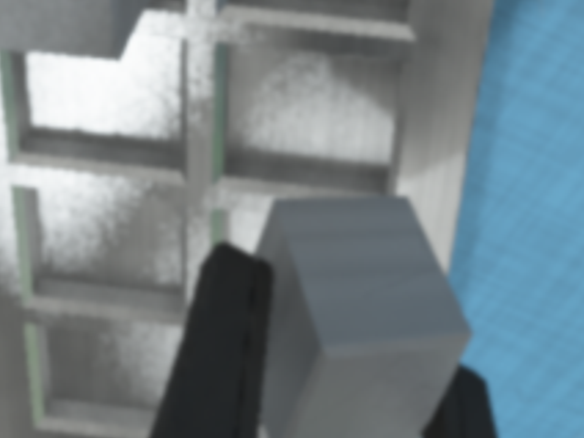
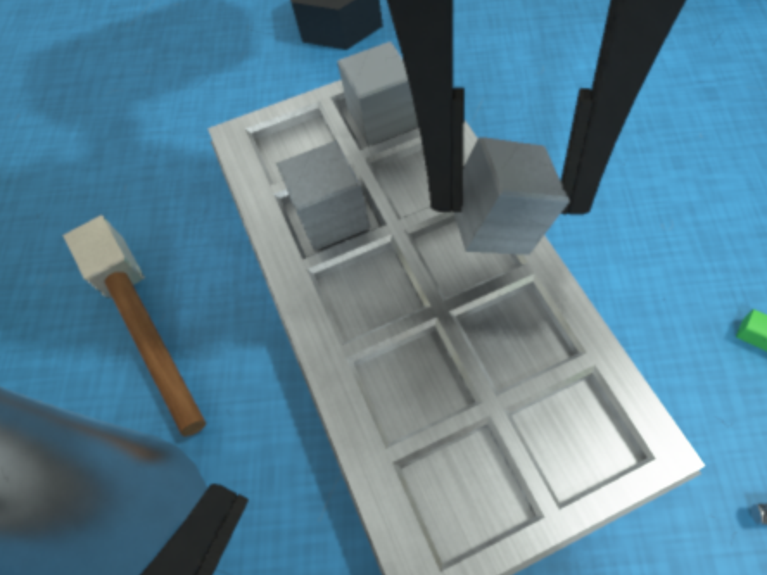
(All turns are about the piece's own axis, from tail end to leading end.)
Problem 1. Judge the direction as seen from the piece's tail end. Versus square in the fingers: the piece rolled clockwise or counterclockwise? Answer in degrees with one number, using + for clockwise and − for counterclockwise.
-17
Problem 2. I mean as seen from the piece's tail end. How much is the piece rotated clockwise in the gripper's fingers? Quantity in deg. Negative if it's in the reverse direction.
-17
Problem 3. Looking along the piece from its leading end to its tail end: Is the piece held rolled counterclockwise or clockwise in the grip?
clockwise
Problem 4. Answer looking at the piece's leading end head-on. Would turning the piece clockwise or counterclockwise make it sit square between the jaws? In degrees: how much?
counterclockwise, 17 degrees
